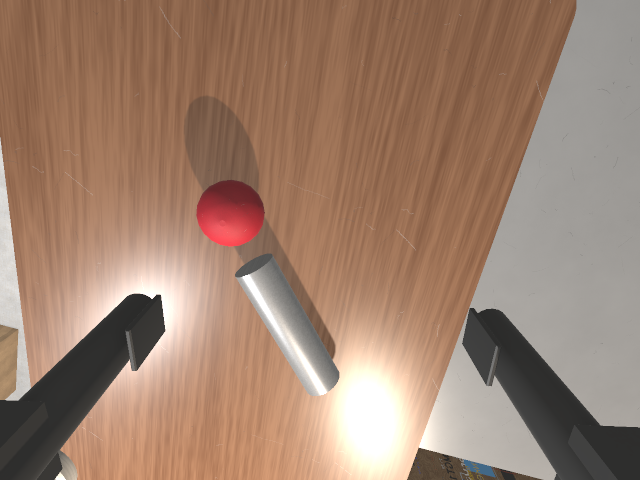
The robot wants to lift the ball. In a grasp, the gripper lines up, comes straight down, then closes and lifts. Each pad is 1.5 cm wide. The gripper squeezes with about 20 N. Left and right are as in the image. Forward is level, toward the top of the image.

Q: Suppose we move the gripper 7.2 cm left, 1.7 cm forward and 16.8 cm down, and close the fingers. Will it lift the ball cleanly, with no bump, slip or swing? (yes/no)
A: no
